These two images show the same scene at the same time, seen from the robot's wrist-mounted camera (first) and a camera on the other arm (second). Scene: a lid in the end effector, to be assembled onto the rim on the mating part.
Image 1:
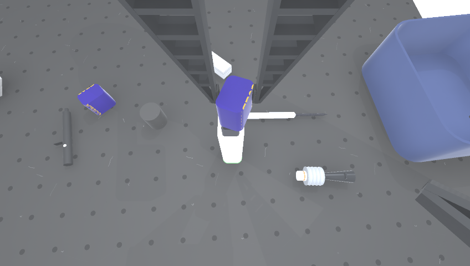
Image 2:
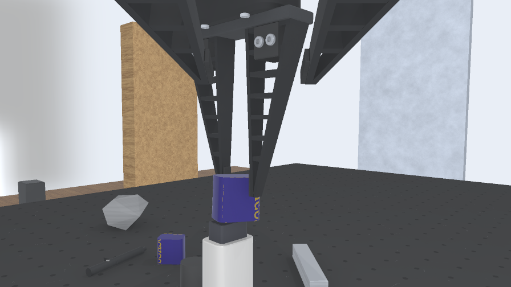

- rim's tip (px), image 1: (230, 118)
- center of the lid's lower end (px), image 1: (235, 114)
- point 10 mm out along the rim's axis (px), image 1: (230, 111)
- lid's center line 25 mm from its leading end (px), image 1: (234, 93)
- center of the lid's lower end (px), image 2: (235, 218)
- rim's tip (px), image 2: (228, 220)
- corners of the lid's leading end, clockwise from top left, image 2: (210, 216), (249, 214), (261, 220), (219, 223)
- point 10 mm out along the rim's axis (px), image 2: (228, 203)
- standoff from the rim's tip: 1.4 mm
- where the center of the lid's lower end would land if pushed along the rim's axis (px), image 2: (235, 221)
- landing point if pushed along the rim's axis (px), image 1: (235, 115)
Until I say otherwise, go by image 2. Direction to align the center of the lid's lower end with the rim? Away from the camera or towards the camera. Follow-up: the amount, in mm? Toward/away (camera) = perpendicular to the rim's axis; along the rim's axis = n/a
away, 1.5 mm
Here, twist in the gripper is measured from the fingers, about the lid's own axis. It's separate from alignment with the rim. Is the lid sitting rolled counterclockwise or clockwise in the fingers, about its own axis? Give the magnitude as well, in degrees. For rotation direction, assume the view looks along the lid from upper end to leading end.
clockwise, 21°
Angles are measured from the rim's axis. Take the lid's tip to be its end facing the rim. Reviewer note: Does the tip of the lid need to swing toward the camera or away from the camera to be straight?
The tip needs to swing 3° away from the camera.
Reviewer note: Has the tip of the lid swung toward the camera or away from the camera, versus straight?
The tip has swung 3° toward the camera.
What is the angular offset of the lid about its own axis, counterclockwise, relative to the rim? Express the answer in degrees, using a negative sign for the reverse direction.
-21
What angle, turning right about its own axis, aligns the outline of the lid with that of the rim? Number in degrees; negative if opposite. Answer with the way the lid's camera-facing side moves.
21
